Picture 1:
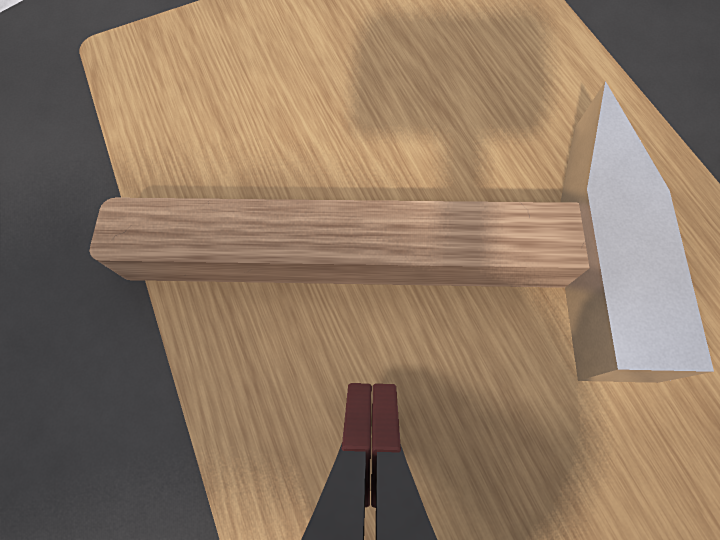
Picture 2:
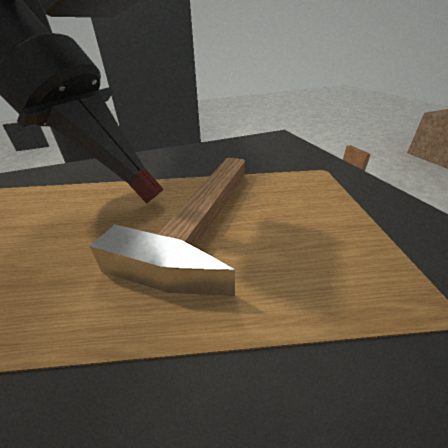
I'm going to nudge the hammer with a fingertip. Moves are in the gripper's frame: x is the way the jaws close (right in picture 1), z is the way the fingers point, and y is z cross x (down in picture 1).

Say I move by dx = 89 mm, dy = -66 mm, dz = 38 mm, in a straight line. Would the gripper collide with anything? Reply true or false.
true

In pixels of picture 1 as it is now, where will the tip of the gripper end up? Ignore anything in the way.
(647, 174)

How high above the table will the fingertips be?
22 mm

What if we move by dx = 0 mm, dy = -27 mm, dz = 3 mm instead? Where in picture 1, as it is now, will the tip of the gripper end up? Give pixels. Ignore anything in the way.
(373, 324)
